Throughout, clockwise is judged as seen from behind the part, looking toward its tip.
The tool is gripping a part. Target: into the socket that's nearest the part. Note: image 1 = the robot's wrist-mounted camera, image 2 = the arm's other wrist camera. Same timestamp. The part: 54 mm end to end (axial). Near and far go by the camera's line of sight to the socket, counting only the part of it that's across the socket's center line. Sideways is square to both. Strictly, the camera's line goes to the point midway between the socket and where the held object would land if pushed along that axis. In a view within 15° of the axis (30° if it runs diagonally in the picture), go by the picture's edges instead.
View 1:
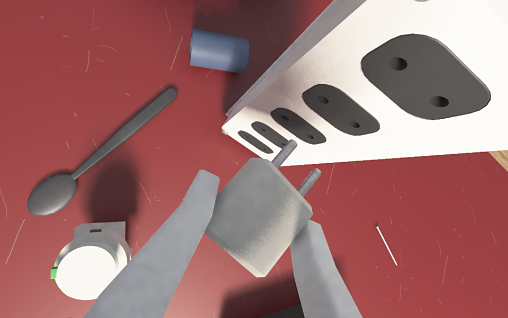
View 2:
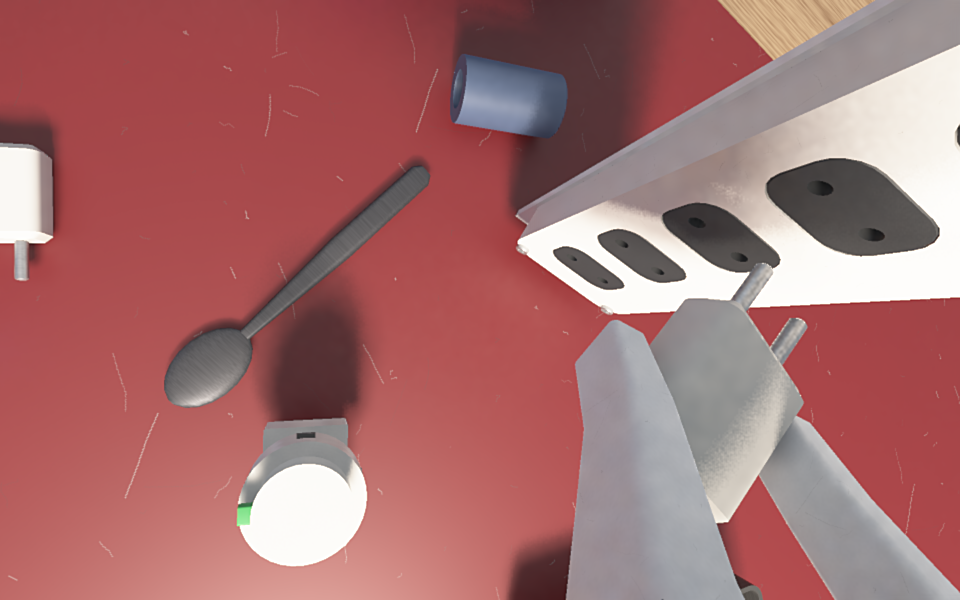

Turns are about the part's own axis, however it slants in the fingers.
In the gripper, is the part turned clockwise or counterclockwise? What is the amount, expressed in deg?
Clockwise, 10 degrees
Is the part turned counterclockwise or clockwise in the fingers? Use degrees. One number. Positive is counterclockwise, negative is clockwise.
-10
